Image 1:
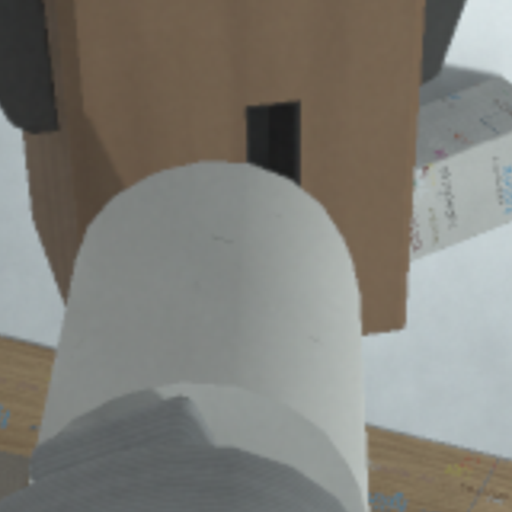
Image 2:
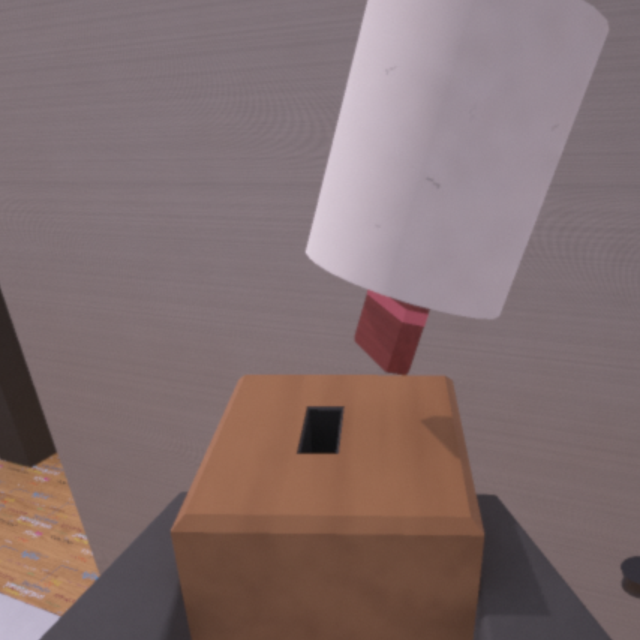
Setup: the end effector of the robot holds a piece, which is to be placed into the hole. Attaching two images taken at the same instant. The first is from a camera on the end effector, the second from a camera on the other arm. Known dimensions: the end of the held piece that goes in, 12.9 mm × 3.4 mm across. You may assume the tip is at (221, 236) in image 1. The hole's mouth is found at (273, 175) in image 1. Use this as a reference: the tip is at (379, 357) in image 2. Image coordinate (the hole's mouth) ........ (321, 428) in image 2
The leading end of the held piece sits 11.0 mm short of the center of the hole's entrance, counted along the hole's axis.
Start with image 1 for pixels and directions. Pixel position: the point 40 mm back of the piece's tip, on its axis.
(201, 487)
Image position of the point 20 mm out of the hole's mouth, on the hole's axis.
(329, 250)
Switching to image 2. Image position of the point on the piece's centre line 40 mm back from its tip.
(477, 43)
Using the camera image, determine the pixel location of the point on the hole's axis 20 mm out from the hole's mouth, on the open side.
(316, 298)
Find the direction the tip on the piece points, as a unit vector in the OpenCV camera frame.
[-0.28, 0.86, 0.43]
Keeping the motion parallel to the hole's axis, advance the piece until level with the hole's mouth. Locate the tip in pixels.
(378, 425)
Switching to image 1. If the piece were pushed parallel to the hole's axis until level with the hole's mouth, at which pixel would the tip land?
(196, 195)
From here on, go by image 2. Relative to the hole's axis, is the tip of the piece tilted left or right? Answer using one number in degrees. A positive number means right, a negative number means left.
-17.0
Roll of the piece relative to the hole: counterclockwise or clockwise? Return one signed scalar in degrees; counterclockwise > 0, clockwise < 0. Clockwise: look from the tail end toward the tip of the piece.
22.6
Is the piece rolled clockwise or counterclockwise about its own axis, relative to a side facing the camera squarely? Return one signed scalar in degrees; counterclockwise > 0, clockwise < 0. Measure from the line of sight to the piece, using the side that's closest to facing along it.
27.8
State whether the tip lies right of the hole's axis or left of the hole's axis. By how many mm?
Right, 8.7 mm
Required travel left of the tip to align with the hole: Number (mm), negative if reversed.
8.7
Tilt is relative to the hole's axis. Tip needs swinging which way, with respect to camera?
Away from the camera.
